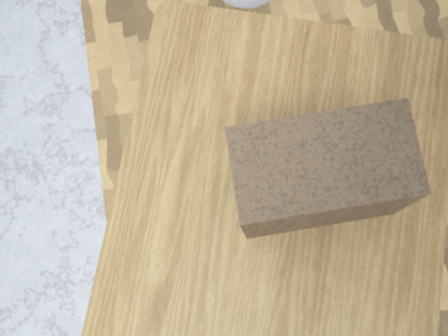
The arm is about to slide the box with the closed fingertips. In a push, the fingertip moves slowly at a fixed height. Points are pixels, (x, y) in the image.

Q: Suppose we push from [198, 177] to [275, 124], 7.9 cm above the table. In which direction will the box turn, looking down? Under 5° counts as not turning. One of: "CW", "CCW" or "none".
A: CW
